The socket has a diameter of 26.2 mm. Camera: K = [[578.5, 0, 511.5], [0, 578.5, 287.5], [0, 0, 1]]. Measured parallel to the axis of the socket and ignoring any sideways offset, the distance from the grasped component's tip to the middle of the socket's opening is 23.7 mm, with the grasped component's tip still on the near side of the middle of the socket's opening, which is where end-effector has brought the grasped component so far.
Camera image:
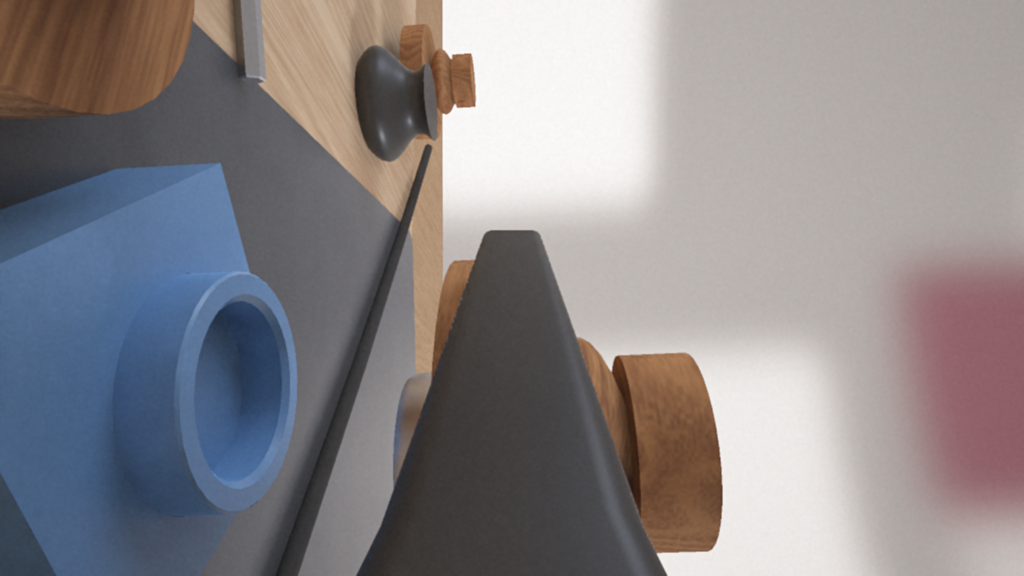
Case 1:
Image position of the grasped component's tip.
(412, 457)
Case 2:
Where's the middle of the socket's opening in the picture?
(249, 388)
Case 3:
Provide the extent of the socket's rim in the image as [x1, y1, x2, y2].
[199, 300, 287, 480]
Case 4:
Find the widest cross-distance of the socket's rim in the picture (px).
180 px
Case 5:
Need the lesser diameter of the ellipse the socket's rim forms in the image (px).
88 px
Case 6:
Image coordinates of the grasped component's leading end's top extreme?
(412, 377)
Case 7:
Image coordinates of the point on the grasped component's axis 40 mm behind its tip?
(683, 448)
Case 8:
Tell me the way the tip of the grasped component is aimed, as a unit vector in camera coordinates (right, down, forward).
[-1.00, 0.05, 0.04]
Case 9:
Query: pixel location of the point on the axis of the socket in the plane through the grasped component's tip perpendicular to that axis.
(407, 382)
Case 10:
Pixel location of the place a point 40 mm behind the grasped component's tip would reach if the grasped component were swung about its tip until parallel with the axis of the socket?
(683, 448)
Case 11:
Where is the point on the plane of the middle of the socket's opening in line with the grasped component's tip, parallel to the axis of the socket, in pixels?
(256, 463)
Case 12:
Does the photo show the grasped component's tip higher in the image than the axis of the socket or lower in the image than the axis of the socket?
Lower
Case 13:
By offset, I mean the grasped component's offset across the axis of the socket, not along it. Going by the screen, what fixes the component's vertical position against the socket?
Bring it higher
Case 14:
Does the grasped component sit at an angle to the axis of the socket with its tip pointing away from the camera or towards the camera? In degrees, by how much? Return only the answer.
0°
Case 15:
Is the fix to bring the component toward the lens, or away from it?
Toward the lens, 3 mm.
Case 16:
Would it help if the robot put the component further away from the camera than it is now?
No
